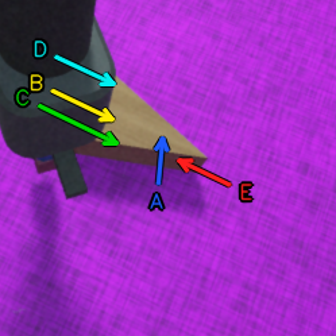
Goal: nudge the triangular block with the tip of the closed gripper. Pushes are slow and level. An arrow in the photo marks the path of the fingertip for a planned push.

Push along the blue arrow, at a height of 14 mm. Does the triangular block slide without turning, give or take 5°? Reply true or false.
false

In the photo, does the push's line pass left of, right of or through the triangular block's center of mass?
Right of it

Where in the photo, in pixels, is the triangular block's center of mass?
(123, 127)

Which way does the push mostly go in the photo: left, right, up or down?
up

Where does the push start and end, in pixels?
From (158, 183) to (162, 138)
